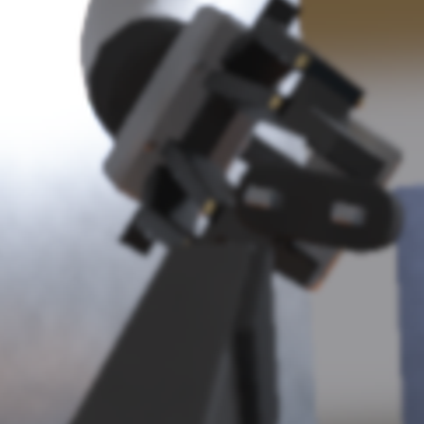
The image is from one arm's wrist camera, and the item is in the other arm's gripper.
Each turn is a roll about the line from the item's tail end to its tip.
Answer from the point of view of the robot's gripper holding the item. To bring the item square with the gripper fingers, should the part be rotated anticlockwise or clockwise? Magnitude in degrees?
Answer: anticlockwise, 22 degrees
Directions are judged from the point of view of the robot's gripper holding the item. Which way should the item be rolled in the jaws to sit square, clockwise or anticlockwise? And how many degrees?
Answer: anticlockwise, 22 degrees
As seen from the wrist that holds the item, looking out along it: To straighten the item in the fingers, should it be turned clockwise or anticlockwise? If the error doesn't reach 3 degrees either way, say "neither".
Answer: anticlockwise
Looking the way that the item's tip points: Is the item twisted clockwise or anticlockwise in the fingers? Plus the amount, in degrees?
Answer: clockwise, 22 degrees
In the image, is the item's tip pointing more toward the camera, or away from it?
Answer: toward
